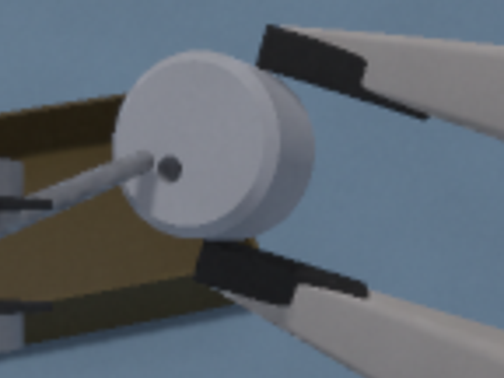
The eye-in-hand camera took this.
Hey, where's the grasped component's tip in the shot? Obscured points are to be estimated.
(145, 160)

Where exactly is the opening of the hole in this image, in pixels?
(169, 169)

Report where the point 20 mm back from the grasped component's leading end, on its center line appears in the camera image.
(87, 185)

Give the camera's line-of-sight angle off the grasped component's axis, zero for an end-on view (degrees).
30.8

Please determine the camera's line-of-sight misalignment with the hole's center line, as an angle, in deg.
29.4

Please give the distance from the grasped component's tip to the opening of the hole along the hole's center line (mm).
1.8

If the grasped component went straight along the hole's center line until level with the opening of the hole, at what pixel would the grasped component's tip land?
(150, 161)

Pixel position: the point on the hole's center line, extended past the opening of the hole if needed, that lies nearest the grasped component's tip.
(164, 169)

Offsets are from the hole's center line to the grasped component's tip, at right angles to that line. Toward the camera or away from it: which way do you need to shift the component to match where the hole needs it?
Toward

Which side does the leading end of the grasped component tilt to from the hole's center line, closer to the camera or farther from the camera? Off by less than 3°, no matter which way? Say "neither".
Farther

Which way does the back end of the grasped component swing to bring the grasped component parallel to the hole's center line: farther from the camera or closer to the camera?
Farther

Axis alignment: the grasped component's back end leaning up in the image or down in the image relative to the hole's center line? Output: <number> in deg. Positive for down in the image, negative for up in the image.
15.7

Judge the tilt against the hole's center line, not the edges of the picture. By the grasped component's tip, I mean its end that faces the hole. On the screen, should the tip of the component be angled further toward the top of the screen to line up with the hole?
No
